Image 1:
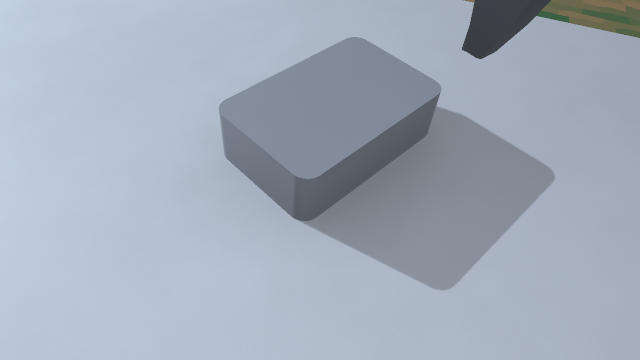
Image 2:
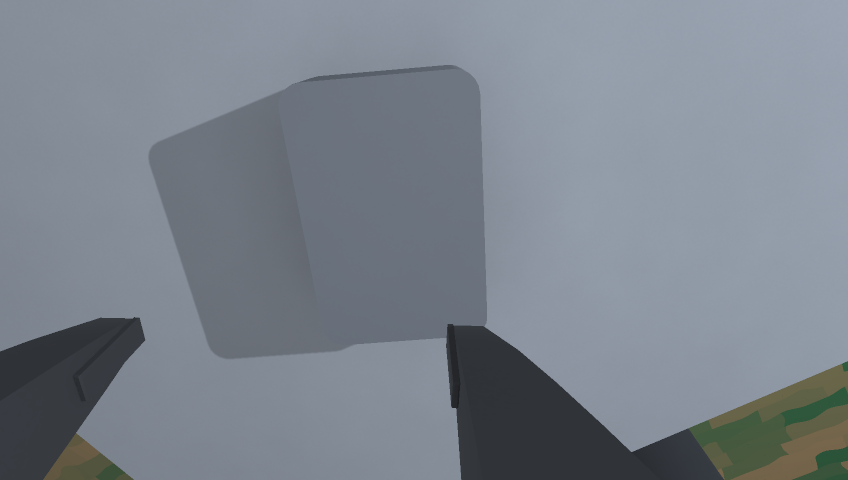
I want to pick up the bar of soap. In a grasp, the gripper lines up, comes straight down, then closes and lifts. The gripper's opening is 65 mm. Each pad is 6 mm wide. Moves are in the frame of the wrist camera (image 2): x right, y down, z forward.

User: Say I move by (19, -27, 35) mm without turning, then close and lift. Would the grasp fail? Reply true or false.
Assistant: true
